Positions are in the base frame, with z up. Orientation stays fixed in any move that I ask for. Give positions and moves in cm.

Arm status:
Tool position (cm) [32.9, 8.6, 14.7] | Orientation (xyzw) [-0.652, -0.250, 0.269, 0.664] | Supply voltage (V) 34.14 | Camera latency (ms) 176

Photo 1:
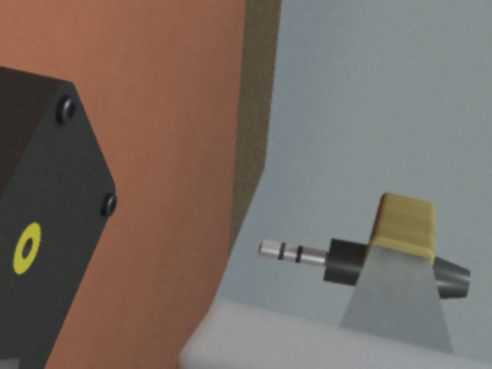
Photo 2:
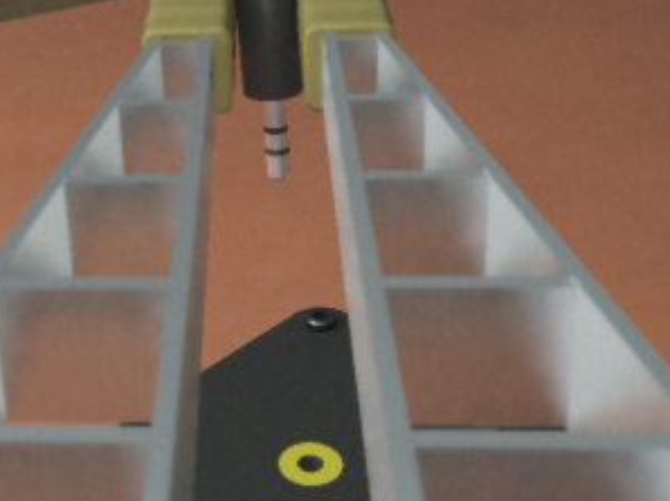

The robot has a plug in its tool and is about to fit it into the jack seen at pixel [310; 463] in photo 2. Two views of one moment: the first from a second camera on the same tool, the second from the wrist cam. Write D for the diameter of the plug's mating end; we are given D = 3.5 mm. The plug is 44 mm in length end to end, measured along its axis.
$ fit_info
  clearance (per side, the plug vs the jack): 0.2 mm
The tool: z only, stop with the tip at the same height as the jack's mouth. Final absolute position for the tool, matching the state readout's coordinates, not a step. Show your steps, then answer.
Now at [32.9, 8.6, 14.7]
Move by [0.0, 0.0, -3.9]
x: 32.9 + 0.0 = 32.9
y: 8.6 + 0.0 = 8.6
z: 14.7 - 3.9 = 10.8
So: [32.9, 8.6, 10.8]
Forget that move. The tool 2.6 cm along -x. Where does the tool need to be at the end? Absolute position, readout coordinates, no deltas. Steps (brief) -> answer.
Now at [32.9, 8.6, 14.7]
Move by [-2.6, 0.0, 0.0]
x: 32.9 - 2.6 = 30.3
y: 8.6 + 0.0 = 8.6
z: 14.7 + 0.0 = 14.7
So: [30.3, 8.6, 14.7]
